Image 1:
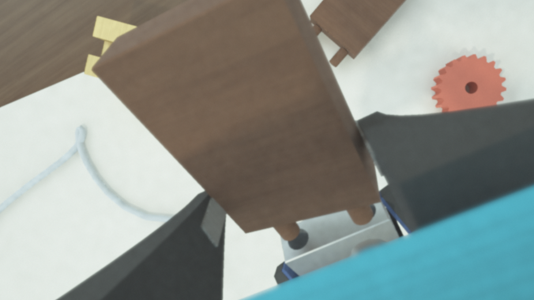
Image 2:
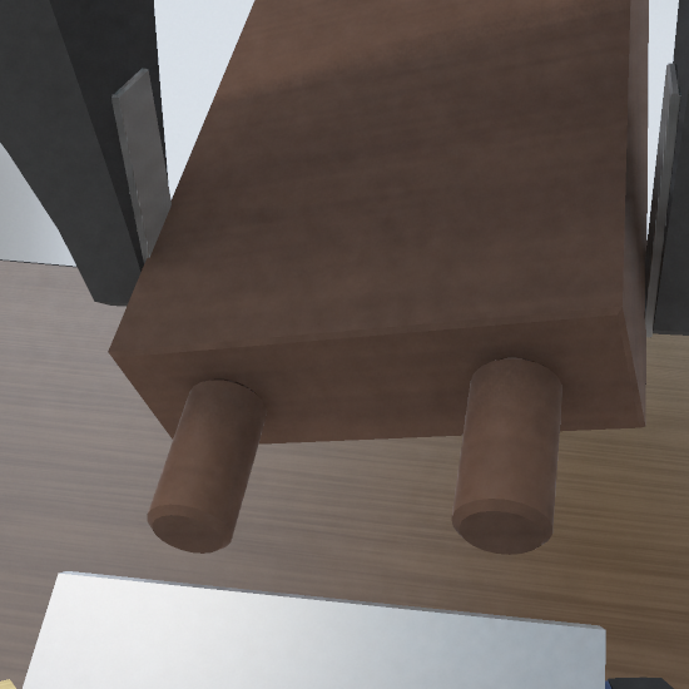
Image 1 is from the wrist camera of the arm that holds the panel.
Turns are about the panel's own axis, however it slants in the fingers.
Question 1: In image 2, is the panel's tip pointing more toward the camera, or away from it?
toward

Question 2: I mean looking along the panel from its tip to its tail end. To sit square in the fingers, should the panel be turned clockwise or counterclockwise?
clockwise

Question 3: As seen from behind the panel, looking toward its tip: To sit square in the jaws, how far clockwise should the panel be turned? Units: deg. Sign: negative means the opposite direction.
-11.8
